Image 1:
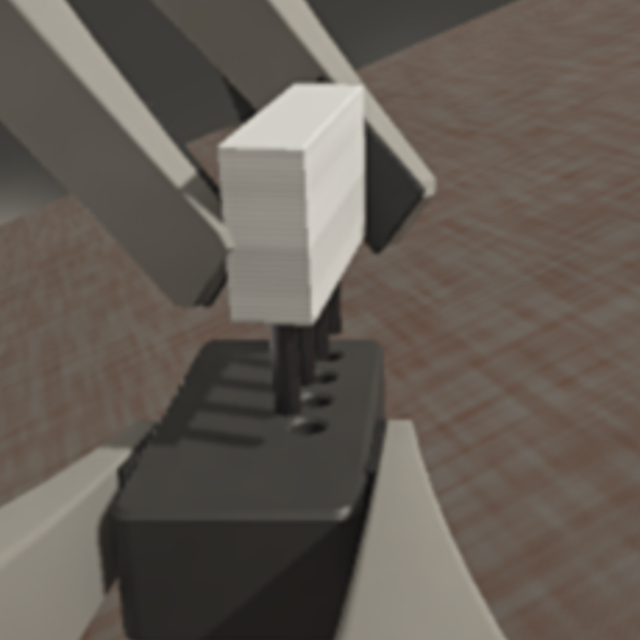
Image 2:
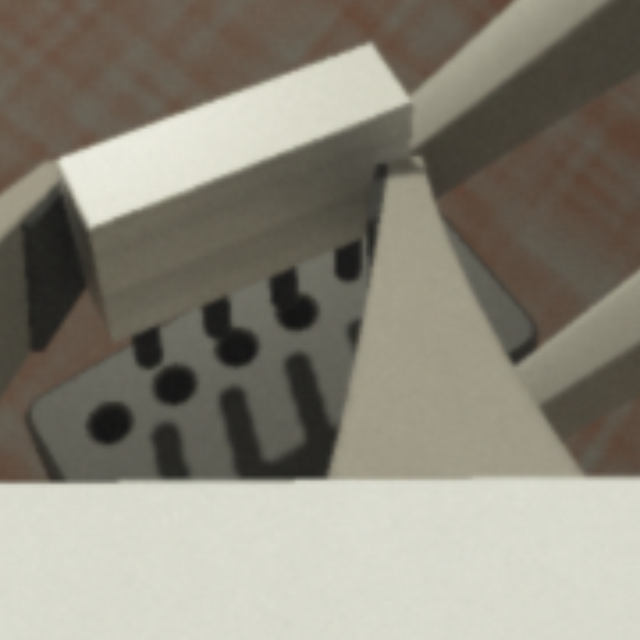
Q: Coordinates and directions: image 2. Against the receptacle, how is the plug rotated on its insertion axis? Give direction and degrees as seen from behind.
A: Clockwise 7°

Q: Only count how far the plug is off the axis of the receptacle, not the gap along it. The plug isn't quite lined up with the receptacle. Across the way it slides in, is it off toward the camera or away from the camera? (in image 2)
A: away

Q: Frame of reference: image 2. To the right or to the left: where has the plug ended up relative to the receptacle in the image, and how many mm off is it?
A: To the right, 6 mm

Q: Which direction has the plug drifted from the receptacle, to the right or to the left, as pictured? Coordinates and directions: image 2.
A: It has drifted to the right.

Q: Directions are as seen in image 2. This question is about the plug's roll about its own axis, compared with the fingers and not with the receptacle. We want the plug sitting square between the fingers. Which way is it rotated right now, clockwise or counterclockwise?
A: Right now it's rotated counterclockwise, by 29°.

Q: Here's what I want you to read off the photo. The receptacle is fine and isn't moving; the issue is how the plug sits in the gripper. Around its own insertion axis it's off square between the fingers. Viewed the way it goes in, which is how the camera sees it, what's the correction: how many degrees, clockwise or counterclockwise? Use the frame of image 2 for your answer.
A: 29 degrees clockwise

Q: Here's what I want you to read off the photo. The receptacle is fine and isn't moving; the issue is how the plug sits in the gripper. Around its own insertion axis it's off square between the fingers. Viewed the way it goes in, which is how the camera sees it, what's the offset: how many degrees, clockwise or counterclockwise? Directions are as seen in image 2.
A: 29 degrees counterclockwise

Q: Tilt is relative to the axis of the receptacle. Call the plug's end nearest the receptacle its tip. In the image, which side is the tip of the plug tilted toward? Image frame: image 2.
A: Left

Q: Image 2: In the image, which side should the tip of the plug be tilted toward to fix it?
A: Right
